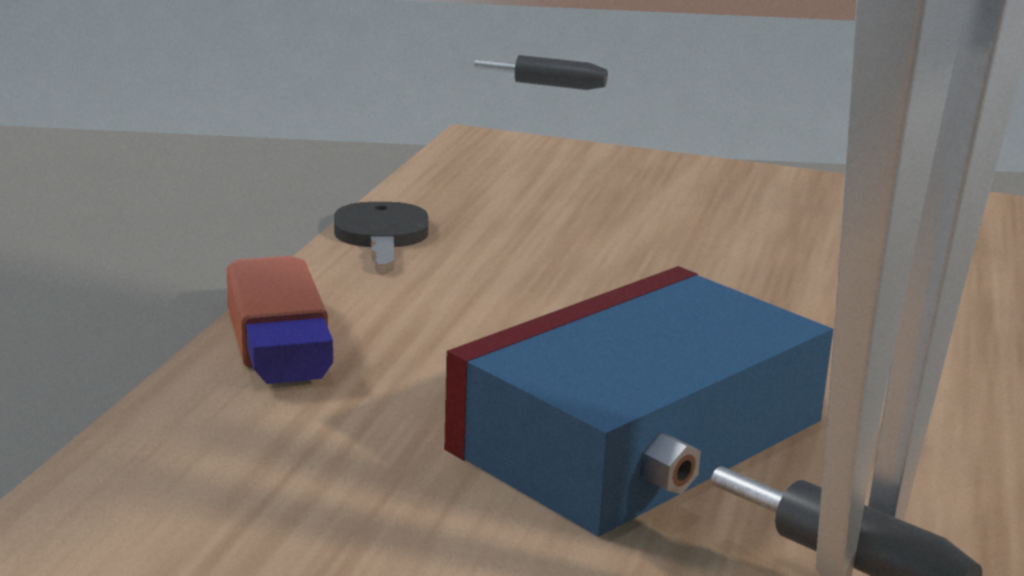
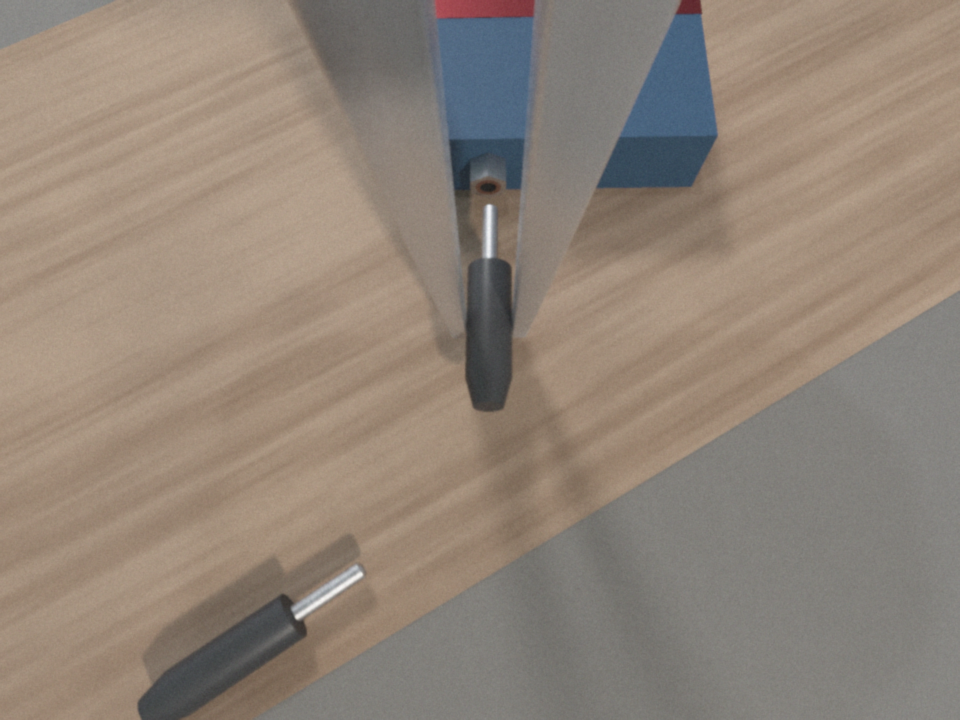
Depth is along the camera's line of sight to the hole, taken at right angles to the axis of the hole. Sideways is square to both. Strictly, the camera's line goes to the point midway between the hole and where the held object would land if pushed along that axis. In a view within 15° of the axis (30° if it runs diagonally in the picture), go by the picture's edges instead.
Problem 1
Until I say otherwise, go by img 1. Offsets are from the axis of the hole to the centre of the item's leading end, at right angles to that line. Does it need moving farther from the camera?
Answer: Yes.
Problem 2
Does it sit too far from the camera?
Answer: No.
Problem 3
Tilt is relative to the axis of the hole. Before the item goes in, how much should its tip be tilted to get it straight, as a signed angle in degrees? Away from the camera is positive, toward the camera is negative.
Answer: -3°
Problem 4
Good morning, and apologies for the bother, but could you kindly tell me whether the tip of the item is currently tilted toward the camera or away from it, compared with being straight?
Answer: Away
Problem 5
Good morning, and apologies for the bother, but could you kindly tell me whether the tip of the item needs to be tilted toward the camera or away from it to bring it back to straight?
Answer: Toward
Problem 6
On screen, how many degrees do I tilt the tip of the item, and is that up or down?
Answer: 3°, up
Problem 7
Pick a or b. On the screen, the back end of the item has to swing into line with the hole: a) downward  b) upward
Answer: a
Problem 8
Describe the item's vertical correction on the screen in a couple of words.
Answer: Move it down
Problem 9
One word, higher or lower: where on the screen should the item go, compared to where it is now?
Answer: lower
